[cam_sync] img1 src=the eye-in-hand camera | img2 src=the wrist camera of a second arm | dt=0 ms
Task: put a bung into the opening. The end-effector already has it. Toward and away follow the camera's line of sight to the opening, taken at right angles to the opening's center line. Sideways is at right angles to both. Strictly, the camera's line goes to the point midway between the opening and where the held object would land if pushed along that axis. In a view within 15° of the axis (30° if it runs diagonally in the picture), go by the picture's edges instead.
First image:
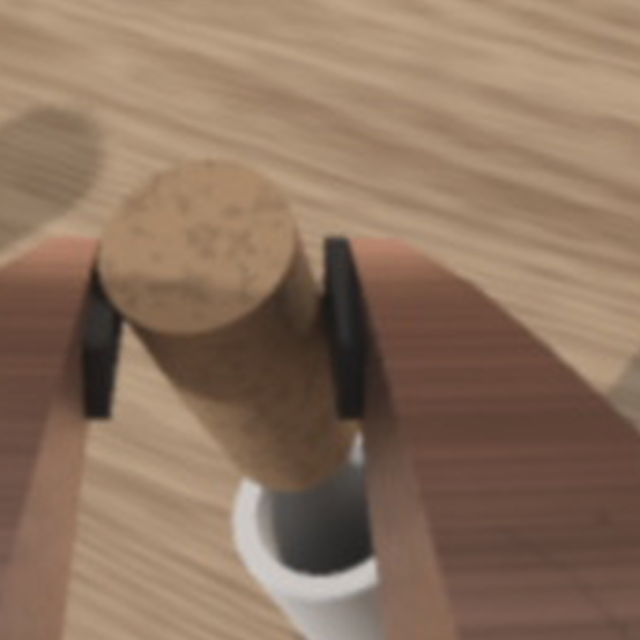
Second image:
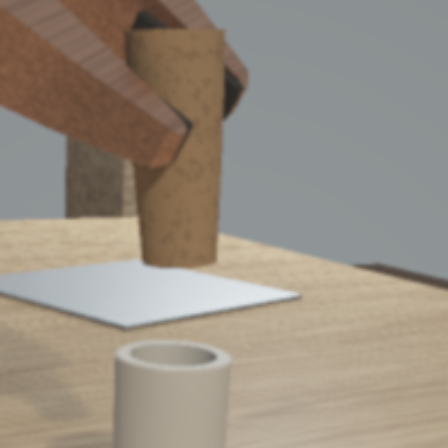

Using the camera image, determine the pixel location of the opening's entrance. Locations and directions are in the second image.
(173, 354)

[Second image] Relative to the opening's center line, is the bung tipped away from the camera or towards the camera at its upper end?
towards

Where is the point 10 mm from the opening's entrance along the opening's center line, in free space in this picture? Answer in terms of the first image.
(305, 473)

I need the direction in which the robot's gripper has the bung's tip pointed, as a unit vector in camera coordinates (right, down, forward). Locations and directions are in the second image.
[0.02, 0.92, 0.40]

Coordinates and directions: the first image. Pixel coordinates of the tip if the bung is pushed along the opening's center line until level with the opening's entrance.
(336, 500)

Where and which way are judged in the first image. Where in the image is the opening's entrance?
(328, 507)

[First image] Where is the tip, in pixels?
(292, 430)

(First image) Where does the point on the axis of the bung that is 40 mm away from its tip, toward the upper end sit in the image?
(199, 253)

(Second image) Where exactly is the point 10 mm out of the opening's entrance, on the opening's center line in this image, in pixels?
(175, 306)

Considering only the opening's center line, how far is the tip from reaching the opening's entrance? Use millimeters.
19 mm

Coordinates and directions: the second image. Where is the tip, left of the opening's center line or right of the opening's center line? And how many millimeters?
0 mm

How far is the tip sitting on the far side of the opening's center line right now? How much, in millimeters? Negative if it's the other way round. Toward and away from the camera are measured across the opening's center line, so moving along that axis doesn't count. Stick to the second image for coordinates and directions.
-1

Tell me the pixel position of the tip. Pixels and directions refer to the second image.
(179, 261)

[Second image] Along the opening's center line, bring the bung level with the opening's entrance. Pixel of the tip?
(174, 356)

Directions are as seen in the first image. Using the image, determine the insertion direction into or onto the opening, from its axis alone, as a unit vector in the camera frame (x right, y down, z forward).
[0.30, 0.67, 0.68]
